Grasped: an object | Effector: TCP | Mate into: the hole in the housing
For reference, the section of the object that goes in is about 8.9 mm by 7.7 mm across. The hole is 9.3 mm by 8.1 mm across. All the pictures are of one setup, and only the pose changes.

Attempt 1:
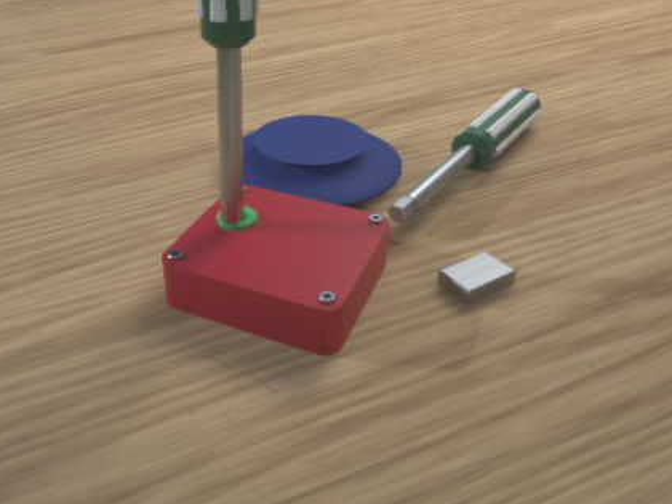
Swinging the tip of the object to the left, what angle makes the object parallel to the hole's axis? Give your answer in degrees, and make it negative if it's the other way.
-1.2
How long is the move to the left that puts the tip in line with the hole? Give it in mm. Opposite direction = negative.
-2
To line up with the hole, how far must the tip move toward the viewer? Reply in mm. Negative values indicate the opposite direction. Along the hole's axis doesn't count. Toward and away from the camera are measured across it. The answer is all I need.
-3
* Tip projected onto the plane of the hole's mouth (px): [232, 219]
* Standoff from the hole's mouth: 0 mm

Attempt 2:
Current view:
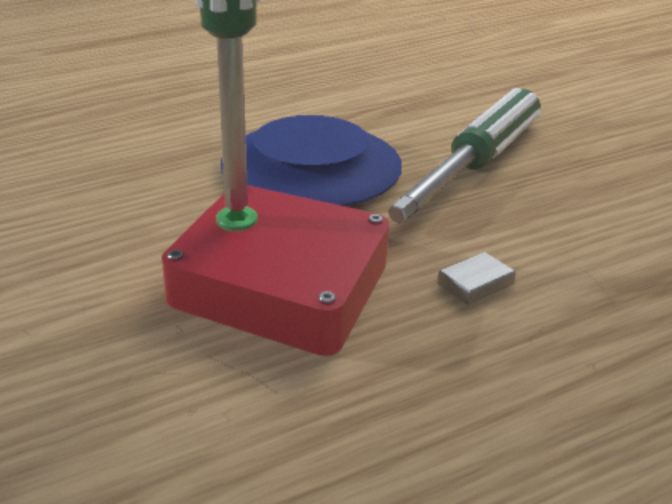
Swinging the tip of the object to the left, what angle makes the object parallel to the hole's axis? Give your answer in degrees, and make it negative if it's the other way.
0.0
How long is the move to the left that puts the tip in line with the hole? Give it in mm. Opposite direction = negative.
0
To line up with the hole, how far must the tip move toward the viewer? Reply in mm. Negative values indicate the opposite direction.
0
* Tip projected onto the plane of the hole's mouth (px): [236, 215]
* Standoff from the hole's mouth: 4 mm

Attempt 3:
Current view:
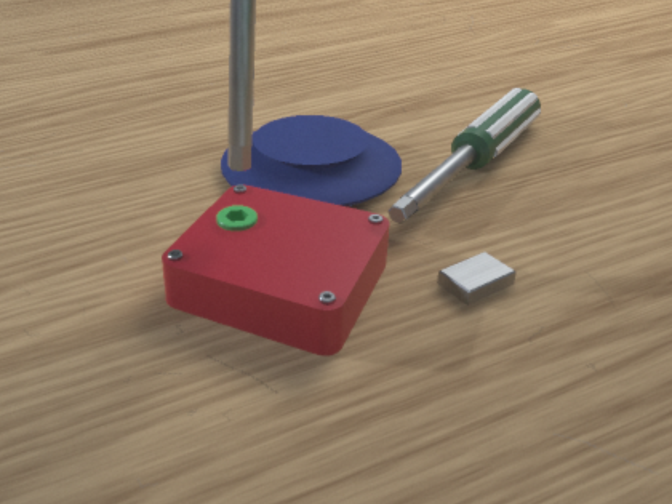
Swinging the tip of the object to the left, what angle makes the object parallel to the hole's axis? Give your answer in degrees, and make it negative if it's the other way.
-3.2
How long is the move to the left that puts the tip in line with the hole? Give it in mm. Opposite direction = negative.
+2
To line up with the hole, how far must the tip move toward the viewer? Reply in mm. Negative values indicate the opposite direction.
-3
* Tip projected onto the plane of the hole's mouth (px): [241, 219]
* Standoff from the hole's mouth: 23 mm

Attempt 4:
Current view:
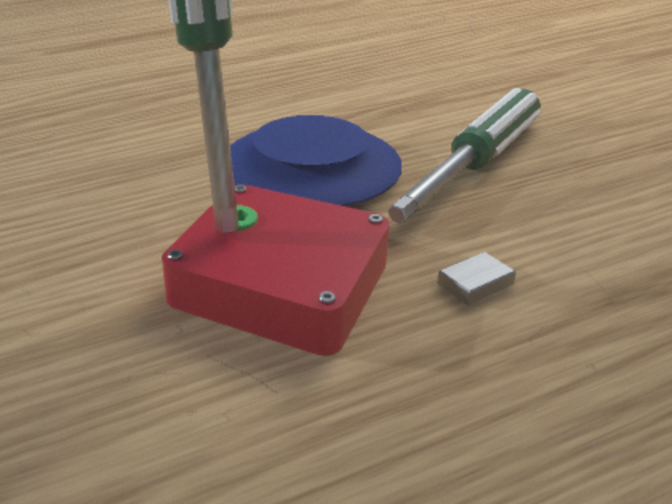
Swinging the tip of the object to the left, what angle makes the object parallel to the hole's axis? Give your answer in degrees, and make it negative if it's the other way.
+3.7
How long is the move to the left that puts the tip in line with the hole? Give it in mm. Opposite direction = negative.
-4
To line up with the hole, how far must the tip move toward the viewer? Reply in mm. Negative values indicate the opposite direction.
-10
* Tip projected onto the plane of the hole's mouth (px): [227, 230]
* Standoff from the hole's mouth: 1 mm

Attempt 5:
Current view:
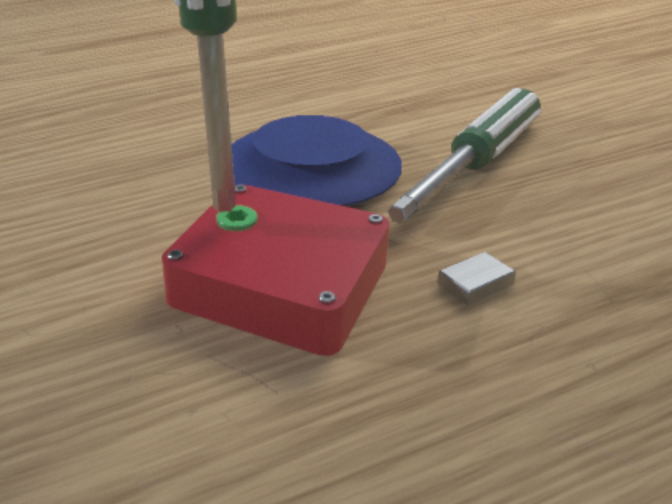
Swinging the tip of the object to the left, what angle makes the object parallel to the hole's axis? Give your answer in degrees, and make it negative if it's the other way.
+1.8
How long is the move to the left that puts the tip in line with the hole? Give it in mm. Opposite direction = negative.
-4
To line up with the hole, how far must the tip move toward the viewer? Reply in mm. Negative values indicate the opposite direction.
-4
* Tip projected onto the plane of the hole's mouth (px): [225, 221]
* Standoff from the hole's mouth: 6 mm
